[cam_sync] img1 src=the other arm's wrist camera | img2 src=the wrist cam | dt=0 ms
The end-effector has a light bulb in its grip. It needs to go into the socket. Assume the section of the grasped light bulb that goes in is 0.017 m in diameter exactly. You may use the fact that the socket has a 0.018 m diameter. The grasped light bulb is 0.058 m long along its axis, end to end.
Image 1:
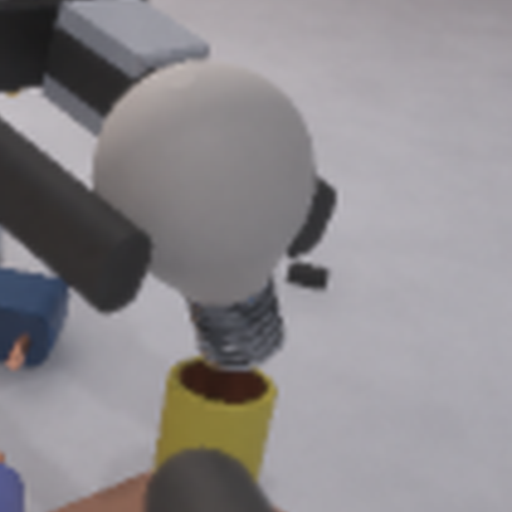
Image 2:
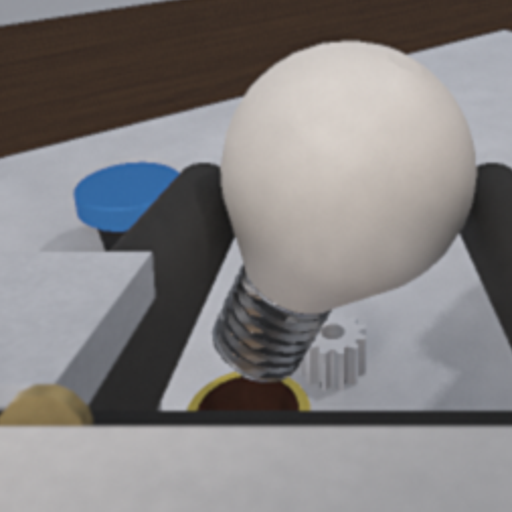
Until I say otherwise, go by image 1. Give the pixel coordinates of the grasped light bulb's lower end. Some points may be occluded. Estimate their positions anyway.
(242, 343)

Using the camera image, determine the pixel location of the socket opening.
(222, 381)

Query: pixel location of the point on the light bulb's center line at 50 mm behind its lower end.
(189, 121)

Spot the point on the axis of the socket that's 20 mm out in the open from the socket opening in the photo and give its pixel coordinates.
(240, 289)

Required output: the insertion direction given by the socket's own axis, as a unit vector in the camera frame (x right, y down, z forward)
[-0.08, 0.86, 0.51]

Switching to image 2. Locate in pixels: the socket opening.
(247, 410)

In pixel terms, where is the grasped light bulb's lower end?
(256, 345)

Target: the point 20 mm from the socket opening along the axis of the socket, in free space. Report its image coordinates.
(241, 316)

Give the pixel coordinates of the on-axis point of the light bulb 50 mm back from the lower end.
(379, 109)

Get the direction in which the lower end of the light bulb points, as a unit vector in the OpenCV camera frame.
[-0.41, 0.80, 0.44]

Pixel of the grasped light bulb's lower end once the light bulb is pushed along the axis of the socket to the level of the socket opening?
(259, 393)

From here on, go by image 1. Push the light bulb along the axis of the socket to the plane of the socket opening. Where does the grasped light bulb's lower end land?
(233, 392)

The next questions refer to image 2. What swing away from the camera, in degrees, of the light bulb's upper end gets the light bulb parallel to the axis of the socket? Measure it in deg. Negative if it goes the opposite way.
9

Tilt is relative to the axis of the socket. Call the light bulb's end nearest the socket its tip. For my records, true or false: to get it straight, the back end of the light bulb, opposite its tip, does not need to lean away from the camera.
False

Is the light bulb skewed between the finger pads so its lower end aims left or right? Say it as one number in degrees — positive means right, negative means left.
-24

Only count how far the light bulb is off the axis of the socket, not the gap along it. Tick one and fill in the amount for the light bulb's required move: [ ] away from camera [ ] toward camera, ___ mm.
Toward camera, 3.9 mm

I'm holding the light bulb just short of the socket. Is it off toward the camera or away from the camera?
It's off away from the camera.

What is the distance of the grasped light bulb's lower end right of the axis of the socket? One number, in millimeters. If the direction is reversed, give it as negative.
2.2

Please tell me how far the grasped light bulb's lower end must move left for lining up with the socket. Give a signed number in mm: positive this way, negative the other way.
2.2

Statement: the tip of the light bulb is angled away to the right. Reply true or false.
false
